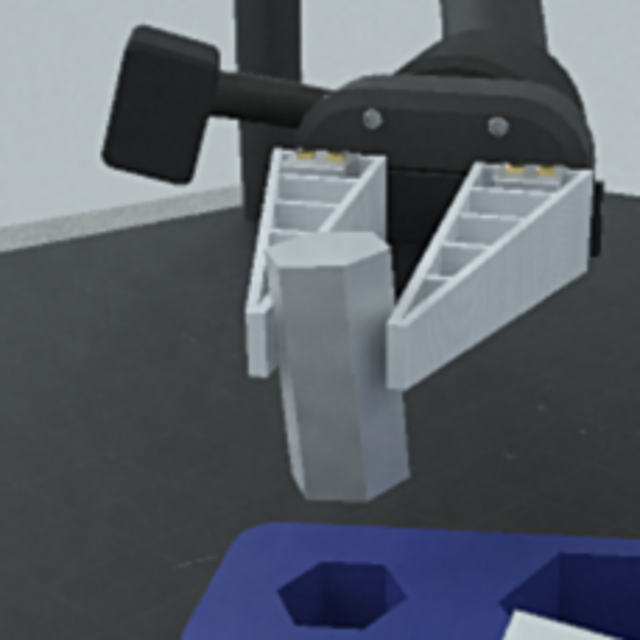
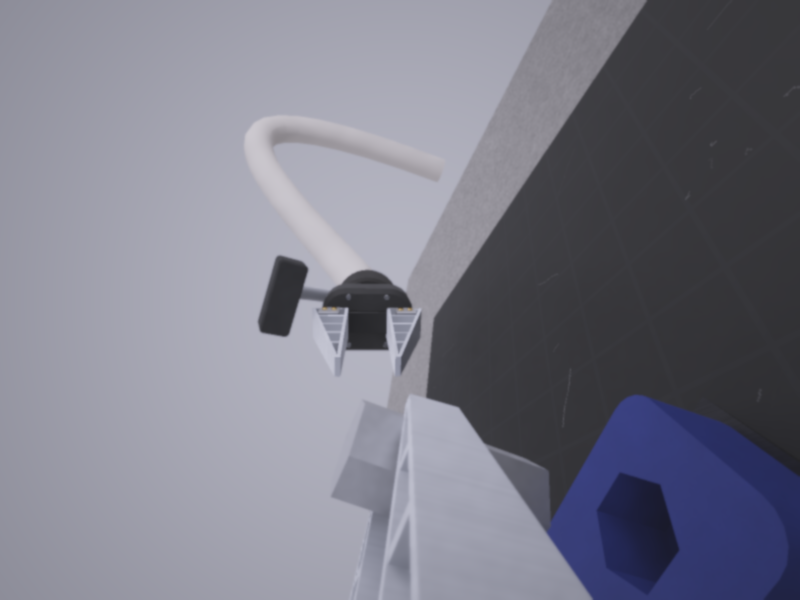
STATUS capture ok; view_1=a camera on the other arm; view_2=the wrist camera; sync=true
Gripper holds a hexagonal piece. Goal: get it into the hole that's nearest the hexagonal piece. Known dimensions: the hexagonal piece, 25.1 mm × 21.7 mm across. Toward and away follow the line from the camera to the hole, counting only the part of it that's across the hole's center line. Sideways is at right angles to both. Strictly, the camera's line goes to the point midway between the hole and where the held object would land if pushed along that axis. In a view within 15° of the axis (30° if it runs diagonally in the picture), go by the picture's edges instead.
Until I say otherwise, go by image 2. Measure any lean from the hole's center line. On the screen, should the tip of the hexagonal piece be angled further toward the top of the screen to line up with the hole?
Yes

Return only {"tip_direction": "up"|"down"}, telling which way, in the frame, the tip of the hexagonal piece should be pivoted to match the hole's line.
{"tip_direction": "up"}

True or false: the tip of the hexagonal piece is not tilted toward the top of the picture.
True

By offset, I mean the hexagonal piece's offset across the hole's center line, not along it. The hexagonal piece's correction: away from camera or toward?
Toward the camera.

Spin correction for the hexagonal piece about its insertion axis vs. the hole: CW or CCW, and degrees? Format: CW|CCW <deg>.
CCW 3

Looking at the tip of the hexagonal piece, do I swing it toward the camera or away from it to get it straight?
Toward

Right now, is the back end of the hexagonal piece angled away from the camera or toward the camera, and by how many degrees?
Toward the camera, 2 degrees

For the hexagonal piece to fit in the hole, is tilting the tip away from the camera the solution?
No

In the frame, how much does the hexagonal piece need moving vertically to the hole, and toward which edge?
2.7 mm, toward the top edge
